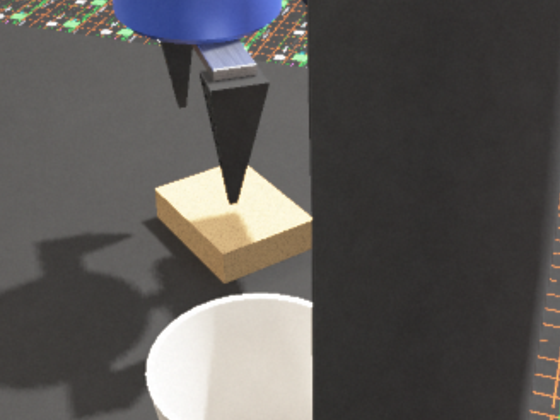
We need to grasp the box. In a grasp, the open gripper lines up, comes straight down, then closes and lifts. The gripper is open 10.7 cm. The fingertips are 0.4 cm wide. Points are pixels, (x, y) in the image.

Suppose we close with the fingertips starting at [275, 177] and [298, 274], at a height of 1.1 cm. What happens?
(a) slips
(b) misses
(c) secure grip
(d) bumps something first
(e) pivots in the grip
a
